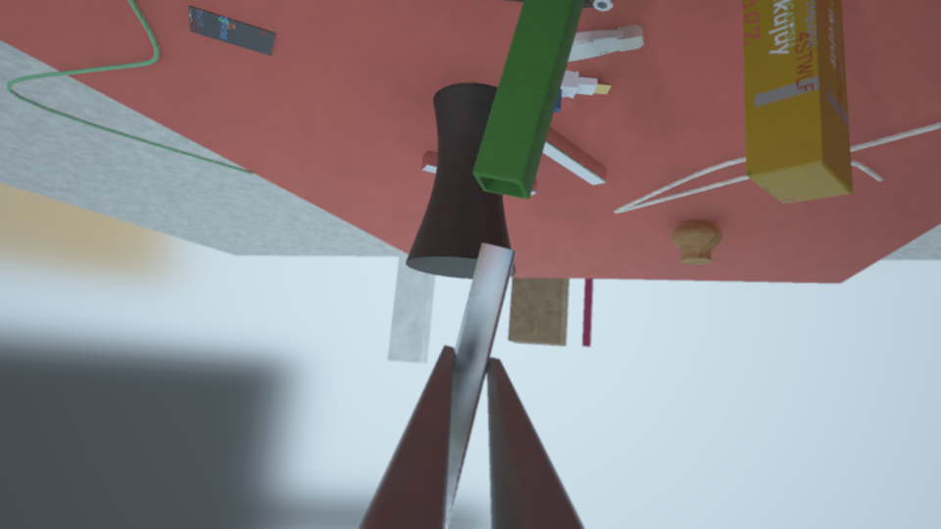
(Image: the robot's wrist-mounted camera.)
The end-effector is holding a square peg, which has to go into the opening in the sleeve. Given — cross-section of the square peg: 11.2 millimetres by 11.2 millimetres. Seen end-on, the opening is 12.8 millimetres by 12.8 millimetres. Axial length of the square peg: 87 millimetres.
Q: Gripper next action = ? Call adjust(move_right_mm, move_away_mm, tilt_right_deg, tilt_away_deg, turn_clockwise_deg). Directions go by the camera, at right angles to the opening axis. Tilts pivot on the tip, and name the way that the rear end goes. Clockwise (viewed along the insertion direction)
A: adjust(-4.5, -11.5, -2, 0, -15)
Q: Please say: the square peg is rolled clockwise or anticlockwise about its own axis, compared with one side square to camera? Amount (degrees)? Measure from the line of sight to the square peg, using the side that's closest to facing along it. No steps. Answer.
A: clockwise, 0.4°
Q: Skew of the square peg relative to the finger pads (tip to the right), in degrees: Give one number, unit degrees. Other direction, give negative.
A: 0.0
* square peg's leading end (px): (498, 250)
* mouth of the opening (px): (501, 187)
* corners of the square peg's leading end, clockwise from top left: (481, 242), (516, 251), (513, 257), (481, 248)
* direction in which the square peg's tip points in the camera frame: [0.25, -0.96, 0.15]
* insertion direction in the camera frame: [0.28, -0.95, 0.14]
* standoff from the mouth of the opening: 17.1 mm
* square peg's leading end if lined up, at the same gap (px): (486, 239)
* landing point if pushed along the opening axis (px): (512, 200)
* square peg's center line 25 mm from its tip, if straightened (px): (477, 324)
